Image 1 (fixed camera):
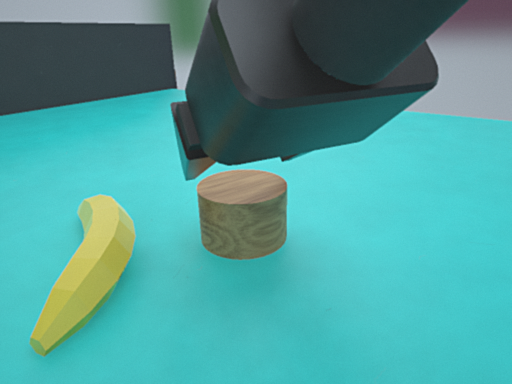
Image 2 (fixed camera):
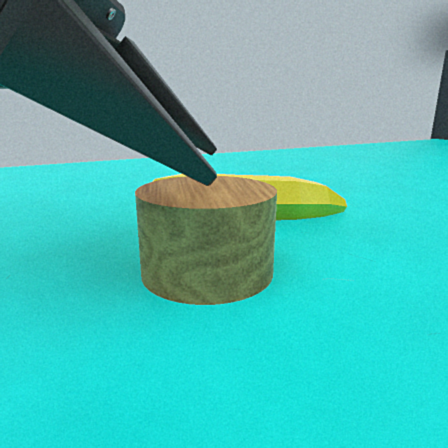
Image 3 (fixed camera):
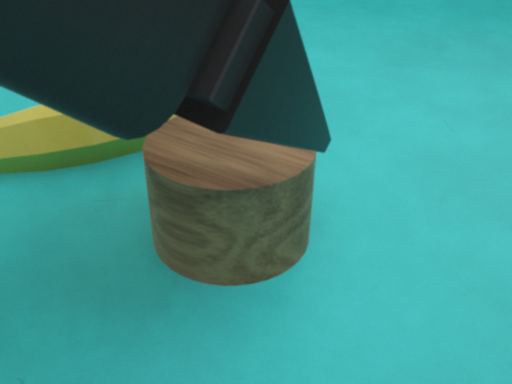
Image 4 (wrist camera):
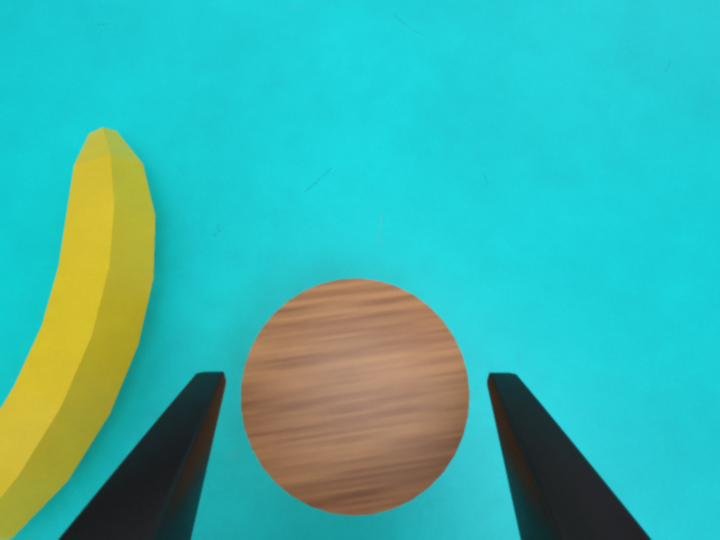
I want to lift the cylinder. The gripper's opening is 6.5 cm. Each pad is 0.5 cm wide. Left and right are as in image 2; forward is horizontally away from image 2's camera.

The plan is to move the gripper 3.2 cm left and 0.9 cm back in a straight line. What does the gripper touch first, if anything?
Nothing
